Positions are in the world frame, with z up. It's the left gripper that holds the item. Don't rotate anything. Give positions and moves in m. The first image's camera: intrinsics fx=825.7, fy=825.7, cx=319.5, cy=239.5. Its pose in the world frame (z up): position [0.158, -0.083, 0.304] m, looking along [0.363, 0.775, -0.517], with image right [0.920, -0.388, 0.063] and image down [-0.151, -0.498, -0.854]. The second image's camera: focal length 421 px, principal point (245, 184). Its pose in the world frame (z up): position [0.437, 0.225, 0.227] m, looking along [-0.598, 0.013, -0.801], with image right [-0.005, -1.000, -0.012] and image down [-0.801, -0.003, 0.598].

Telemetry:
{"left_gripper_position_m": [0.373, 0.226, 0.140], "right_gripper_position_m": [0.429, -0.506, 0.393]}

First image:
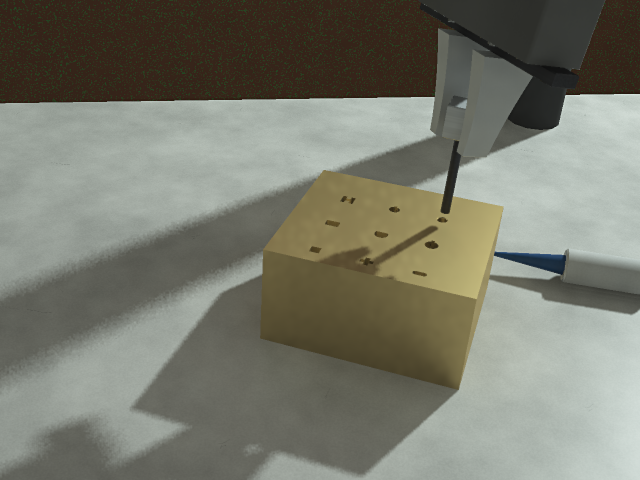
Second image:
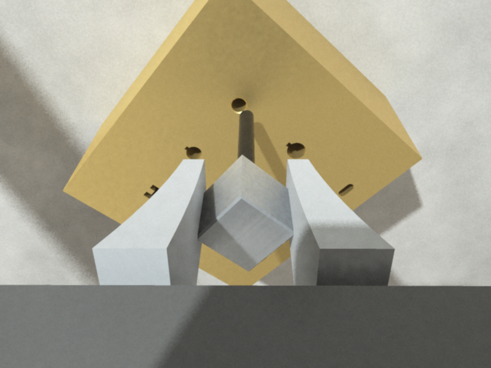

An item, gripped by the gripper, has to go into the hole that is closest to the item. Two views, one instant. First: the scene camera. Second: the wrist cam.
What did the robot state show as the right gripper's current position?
[0.429, -0.506, 0.393]
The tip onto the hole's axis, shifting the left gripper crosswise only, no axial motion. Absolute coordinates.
[0.374, 0.229, 0.140]
